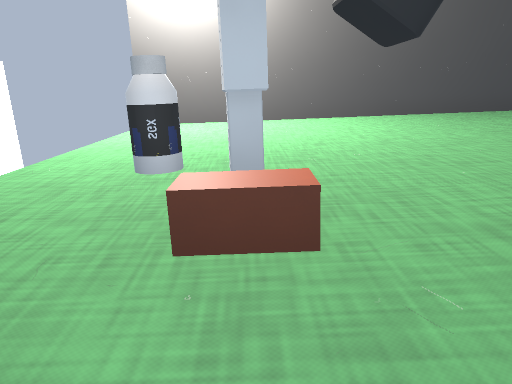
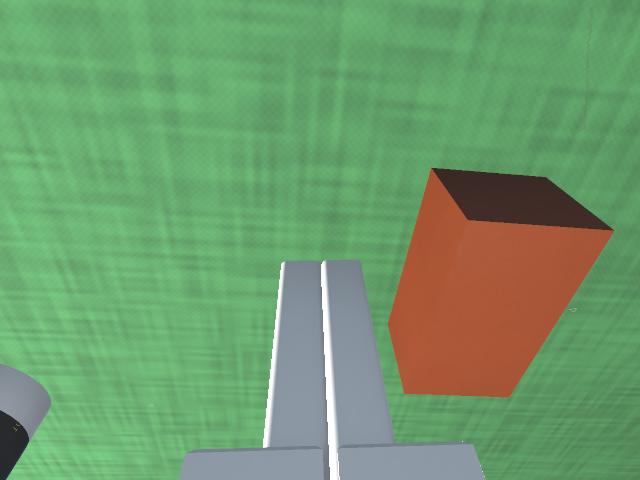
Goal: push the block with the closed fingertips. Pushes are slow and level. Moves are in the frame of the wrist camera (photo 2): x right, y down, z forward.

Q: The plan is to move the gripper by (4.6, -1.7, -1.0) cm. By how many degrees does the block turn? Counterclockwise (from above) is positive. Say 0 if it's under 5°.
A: -39

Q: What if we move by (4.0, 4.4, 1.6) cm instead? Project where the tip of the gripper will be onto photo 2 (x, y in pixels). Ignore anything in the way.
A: (446, 412)

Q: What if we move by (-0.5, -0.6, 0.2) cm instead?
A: (305, 259)

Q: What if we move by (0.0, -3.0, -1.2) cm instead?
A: (321, 167)

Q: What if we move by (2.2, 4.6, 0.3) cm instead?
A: (398, 441)
